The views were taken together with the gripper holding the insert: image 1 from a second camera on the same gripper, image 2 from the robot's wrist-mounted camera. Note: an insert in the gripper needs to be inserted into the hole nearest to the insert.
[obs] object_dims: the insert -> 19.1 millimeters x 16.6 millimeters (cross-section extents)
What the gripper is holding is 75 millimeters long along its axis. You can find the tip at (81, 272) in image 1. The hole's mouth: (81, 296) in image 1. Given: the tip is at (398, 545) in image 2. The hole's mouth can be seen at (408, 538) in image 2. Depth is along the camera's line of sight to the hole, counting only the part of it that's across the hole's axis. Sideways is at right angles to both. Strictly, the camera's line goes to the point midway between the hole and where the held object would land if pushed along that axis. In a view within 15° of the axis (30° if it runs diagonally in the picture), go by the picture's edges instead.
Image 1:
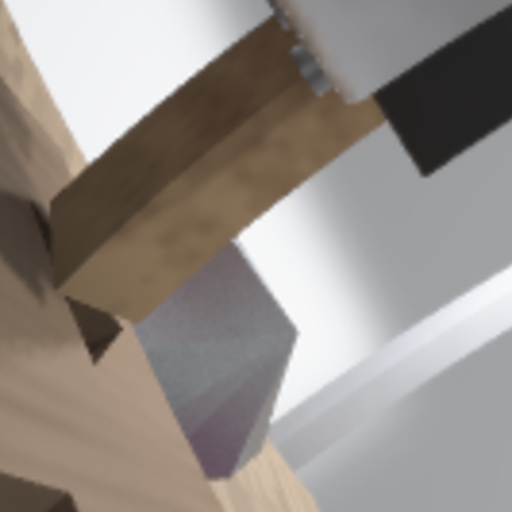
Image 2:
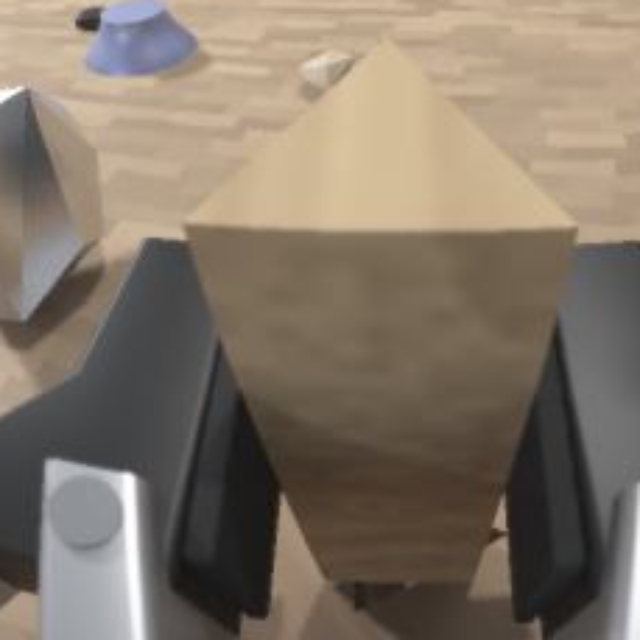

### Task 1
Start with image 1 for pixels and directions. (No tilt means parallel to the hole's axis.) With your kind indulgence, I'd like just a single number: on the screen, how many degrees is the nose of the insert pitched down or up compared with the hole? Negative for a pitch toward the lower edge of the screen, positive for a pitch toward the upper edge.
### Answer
-7°

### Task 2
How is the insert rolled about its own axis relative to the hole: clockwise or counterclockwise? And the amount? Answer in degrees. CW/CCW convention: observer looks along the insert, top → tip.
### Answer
clockwise, 30 degrees

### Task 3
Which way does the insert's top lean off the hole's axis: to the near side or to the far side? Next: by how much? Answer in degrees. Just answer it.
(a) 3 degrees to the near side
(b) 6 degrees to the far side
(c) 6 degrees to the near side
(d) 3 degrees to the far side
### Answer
c
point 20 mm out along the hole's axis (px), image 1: (223, 194)
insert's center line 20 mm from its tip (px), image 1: (213, 153)
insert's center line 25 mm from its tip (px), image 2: (395, 487)
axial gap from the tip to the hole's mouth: 1.3 mm
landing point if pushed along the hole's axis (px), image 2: (399, 549)
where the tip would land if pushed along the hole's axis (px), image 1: (72, 279)

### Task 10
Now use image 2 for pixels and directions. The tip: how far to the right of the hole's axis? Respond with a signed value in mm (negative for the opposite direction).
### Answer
-1.4

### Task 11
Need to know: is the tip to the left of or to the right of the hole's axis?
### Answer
left
